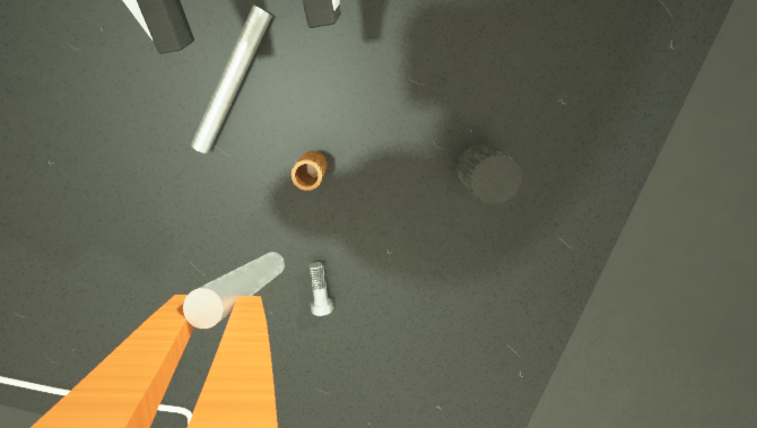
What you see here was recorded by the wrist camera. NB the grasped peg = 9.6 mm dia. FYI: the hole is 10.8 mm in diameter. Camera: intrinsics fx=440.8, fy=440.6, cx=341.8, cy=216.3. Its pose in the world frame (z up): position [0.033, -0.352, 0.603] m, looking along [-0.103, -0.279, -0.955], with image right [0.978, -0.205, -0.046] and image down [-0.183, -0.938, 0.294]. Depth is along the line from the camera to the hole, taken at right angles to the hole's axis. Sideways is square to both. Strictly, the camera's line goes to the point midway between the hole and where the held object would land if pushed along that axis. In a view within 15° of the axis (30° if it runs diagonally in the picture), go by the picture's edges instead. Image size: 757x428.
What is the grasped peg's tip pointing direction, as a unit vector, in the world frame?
[-0.03, -0.26, -0.97]
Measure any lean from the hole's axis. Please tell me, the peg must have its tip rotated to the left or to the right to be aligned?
To the left.
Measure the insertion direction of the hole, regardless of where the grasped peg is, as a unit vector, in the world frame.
[0.00, 0.00, -1.00]
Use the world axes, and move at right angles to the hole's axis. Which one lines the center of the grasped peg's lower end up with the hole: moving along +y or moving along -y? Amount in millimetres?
26 mm +y
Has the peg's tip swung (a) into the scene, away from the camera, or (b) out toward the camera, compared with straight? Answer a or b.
a
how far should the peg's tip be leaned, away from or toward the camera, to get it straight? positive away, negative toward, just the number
-13°
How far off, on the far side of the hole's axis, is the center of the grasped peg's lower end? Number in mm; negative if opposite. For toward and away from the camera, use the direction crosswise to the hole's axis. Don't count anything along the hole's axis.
30
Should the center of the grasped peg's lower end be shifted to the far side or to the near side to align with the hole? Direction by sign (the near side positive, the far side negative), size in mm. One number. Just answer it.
30
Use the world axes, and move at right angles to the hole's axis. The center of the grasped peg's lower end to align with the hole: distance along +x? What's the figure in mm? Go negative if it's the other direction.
15
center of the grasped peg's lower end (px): (272, 263)
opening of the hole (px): (306, 175)
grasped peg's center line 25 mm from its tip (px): (256, 274)
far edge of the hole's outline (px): (301, 185)
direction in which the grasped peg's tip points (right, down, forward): [0.06, -0.04, 1.00]
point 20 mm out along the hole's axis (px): (300, 185)
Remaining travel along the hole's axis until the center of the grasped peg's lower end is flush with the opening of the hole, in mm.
Hard to tell when looking along the axis: roughly 30 to 52 mm. A side view would settle it.
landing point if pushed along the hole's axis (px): (287, 233)
